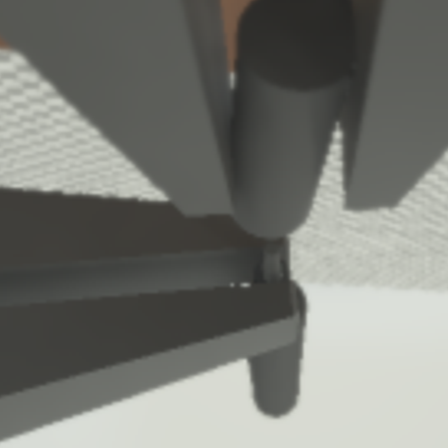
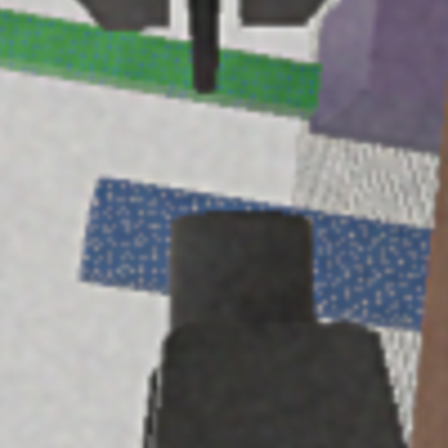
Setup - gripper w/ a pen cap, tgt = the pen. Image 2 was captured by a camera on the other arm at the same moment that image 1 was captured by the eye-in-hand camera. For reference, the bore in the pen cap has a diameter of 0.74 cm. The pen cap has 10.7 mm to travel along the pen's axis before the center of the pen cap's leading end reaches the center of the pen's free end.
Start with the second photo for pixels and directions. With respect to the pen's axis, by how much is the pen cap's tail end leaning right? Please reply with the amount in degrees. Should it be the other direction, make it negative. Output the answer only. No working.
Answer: -1
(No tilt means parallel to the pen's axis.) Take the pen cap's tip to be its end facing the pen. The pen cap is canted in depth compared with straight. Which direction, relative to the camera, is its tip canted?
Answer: Toward the camera
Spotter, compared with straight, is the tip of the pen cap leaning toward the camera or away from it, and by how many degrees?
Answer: Toward the camera, 5°
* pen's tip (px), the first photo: [271, 248]
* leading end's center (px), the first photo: [269, 199]
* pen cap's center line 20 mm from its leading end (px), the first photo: [284, 118]
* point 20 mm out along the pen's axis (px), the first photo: [269, 184]
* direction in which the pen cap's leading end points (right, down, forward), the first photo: [-0.10, 0.31, 0.95]
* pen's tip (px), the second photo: [205, 89]
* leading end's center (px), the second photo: [240, 220]
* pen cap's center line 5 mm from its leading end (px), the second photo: [241, 285]
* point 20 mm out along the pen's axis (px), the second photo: [211, 342]
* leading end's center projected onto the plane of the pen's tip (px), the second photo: [236, 90]
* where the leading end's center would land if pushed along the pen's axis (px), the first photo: [270, 232]
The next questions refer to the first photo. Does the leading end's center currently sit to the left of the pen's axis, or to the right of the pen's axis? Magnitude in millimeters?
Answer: 0.0 mm
